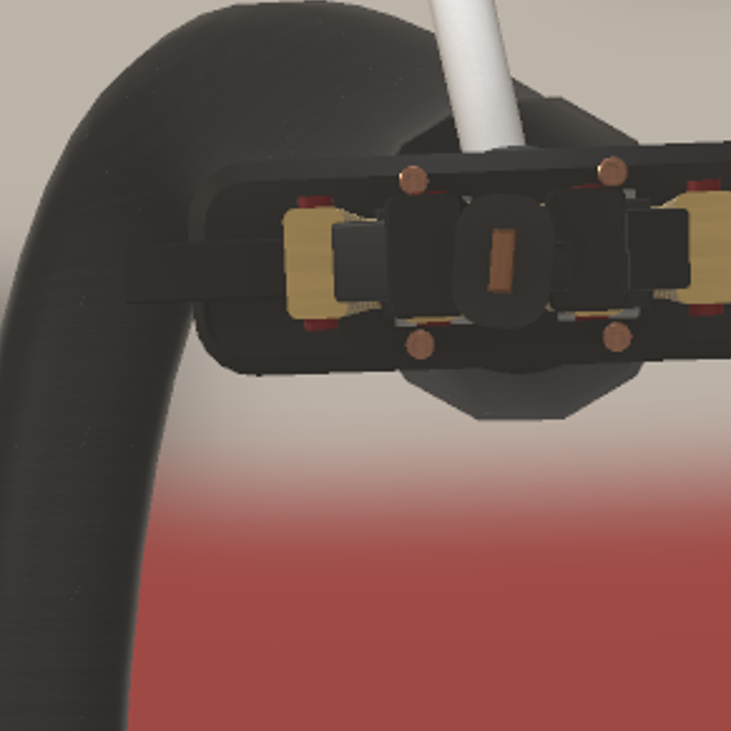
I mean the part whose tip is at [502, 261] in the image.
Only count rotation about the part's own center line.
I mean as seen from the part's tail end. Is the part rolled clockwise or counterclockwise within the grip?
Counterclockwise
